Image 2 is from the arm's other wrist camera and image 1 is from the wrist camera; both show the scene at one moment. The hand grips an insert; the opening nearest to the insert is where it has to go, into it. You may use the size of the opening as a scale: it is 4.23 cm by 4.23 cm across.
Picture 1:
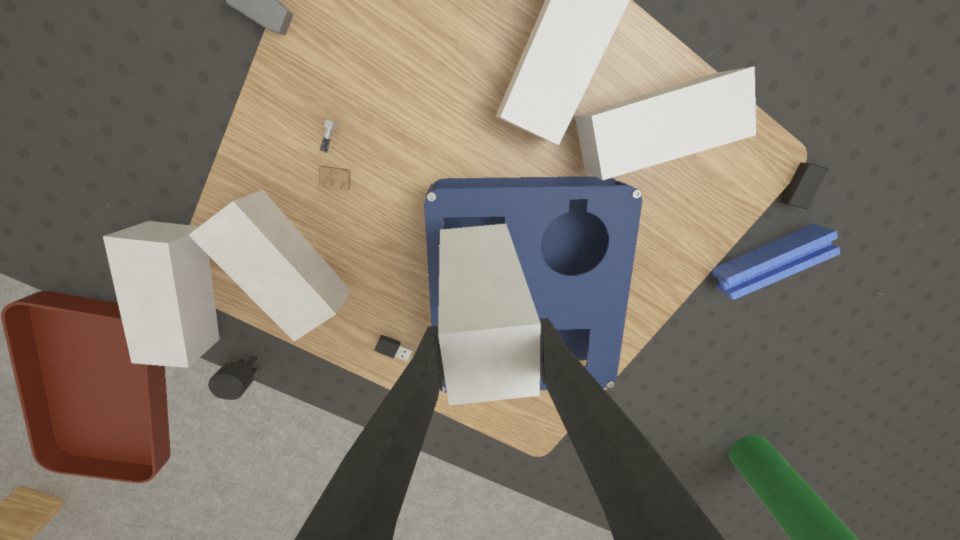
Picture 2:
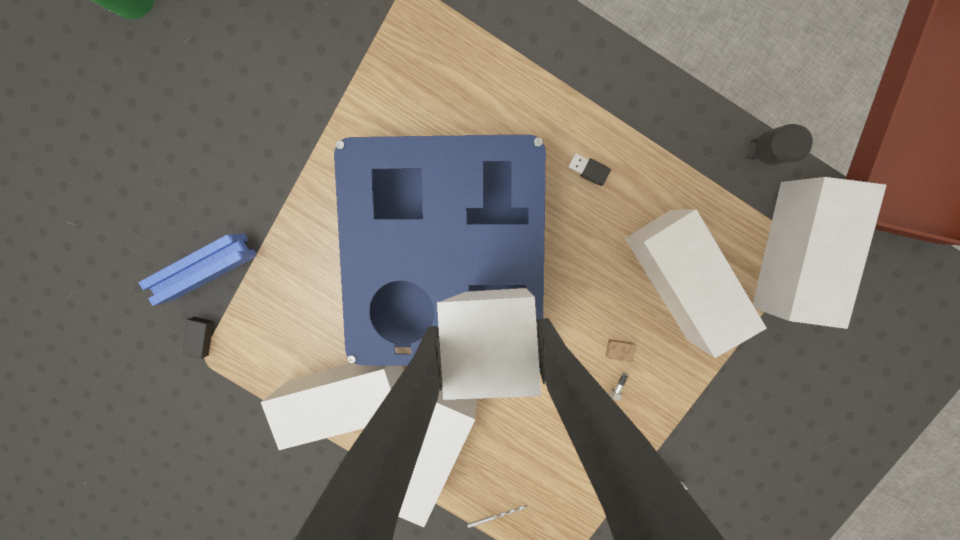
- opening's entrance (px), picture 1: (474, 246)
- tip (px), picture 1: (475, 255)
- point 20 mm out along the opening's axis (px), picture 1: (475, 255)
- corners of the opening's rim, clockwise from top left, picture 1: (443, 217), (505, 216), (504, 273), (445, 274)
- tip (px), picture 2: (497, 320)
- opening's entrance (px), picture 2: (497, 313)
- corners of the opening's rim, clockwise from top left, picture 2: (468, 284), (526, 284), (525, 340), (469, 340)
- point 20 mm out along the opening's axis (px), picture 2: (497, 320)
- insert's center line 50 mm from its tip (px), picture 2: (494, 331)
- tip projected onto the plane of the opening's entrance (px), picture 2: (497, 313)
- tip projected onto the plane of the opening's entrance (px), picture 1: (474, 246)

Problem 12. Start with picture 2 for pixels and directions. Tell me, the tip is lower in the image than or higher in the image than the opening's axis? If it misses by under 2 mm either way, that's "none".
none

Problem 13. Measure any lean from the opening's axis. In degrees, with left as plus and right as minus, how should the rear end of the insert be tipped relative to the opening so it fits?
-3°

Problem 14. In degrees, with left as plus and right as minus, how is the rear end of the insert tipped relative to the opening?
+3°

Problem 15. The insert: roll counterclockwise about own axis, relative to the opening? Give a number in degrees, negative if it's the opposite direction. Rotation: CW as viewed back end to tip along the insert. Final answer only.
4

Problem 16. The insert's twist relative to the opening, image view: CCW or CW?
CCW

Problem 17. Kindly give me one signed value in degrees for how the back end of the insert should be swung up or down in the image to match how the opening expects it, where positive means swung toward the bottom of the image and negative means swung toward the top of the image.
+8°

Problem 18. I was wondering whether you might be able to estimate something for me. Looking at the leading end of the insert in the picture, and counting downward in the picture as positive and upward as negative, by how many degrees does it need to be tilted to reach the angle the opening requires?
-8°

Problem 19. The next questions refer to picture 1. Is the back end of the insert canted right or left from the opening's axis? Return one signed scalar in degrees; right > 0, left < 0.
2
